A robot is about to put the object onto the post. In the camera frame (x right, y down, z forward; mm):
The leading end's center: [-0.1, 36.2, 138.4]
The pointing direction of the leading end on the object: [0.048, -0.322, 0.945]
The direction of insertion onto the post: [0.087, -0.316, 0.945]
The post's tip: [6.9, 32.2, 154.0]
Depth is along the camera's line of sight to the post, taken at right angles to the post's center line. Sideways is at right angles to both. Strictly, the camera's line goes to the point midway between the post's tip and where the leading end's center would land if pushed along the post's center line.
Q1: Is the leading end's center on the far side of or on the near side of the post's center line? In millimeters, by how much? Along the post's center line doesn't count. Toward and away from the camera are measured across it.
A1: near side, 0.6 mm
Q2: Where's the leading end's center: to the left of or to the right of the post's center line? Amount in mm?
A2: left, 5.7 mm
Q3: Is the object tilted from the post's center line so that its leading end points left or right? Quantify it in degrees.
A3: left, 2.3 degrees
